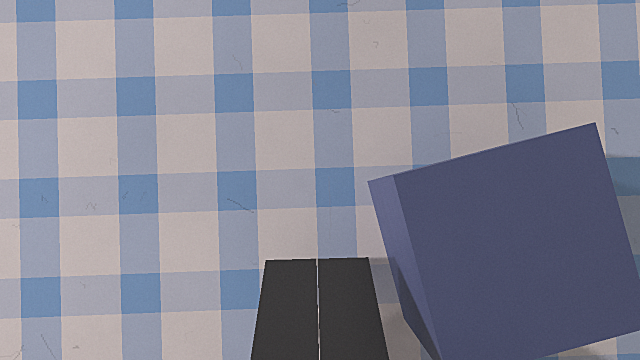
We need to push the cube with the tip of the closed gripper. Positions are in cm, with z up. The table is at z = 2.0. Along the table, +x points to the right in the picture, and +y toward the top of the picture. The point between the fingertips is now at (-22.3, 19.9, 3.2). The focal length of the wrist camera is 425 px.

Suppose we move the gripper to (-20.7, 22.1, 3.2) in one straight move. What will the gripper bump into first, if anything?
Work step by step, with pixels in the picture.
Path of the gripper's tip: (317, 295) to (388, 195)
Height above the table: 1.2 cm to 1.2 cm
After 0.9 cm, a finger hits the cube at (391, 223).
Answer: The cube

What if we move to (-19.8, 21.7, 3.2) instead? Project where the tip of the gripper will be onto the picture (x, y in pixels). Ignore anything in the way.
(426, 212)
